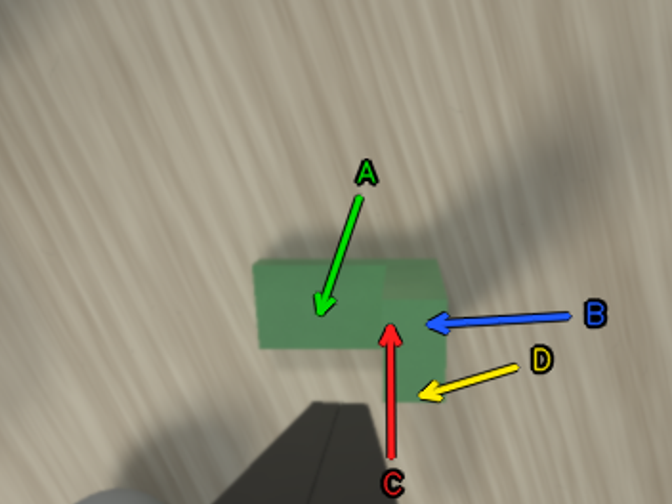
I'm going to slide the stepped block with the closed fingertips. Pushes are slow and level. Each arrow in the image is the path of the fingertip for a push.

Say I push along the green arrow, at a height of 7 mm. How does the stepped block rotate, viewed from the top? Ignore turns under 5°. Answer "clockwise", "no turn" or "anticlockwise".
anticlockwise
